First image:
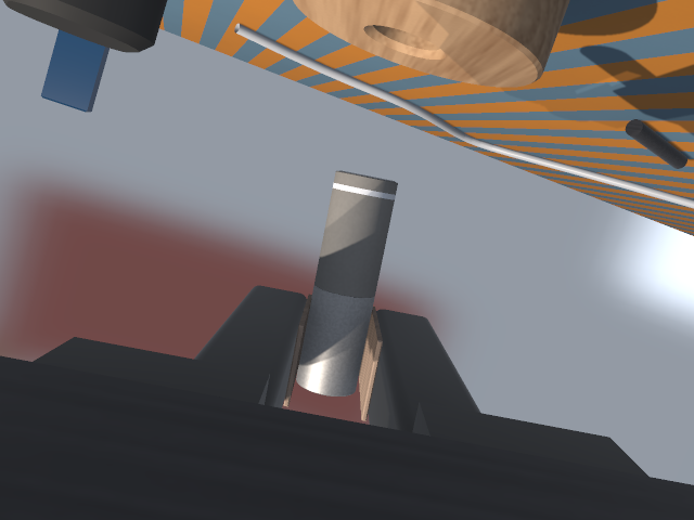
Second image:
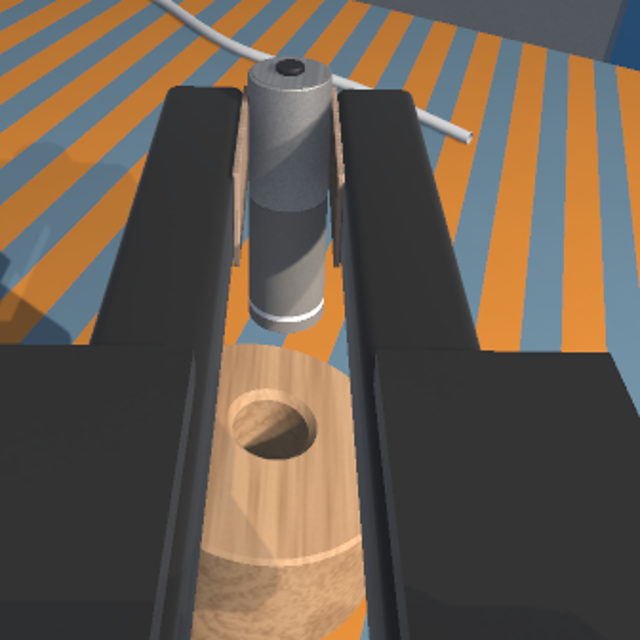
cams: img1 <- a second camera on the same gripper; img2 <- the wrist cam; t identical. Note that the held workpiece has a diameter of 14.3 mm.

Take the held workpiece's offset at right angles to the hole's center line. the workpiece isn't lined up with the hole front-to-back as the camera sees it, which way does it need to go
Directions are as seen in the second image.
back, away from the camera
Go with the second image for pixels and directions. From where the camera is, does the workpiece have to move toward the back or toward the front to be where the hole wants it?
back
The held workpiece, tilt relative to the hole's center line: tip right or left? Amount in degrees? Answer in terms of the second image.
Right, 8 deg
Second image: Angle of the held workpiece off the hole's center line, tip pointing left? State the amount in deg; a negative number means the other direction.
-8
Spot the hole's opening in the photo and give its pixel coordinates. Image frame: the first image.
(404, 43)
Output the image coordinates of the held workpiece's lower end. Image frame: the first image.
(367, 175)
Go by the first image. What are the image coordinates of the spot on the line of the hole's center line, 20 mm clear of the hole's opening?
(374, 130)
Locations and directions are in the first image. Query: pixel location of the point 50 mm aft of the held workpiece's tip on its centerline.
(325, 385)
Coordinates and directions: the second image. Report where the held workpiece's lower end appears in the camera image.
(286, 310)
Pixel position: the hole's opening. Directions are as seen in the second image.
(271, 423)
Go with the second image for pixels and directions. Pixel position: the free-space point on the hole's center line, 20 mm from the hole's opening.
(286, 347)
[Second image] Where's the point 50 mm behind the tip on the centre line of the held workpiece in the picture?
(290, 71)
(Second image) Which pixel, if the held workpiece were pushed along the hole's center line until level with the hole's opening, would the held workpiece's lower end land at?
(263, 426)
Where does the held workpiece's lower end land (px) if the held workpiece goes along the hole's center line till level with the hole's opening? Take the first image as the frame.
(412, 44)
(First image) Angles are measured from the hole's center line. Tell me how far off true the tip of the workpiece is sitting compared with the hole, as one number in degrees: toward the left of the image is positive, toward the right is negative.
8°
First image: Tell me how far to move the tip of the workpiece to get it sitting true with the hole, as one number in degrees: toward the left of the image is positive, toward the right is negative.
-8°
